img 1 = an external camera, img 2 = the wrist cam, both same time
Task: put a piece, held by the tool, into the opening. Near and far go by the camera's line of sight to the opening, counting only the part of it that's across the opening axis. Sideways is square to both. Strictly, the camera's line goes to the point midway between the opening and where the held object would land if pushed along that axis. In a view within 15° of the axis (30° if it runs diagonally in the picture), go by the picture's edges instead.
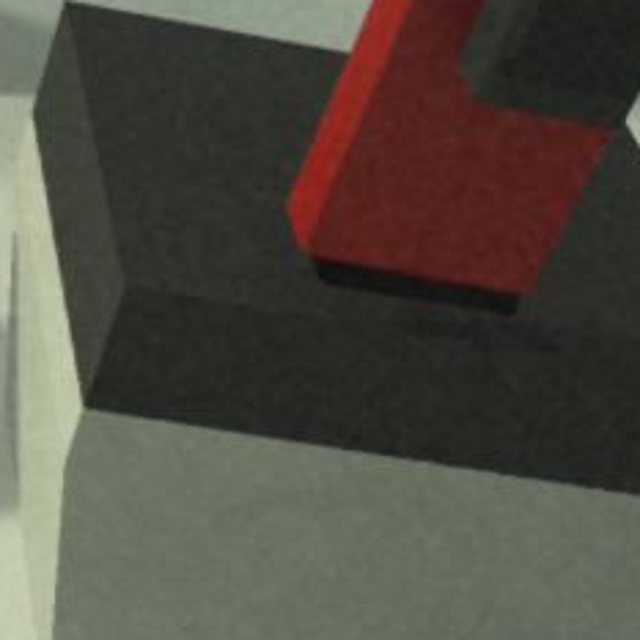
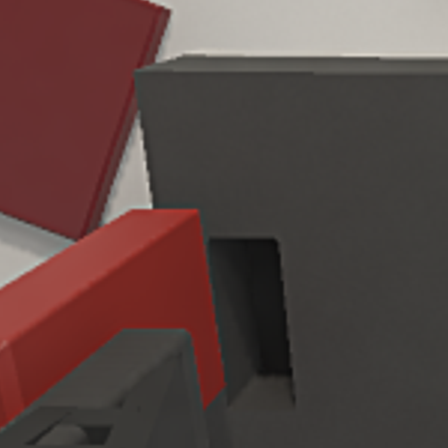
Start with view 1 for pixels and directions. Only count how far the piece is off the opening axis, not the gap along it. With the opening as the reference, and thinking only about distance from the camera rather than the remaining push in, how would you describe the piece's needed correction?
Further from the camera
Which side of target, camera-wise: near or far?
Near.
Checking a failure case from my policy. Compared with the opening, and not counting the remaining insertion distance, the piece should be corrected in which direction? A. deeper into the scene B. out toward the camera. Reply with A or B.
A
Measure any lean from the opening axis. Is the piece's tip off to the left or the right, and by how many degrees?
The left, 2°
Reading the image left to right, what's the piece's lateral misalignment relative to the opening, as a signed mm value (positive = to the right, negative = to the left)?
-2.6 mm
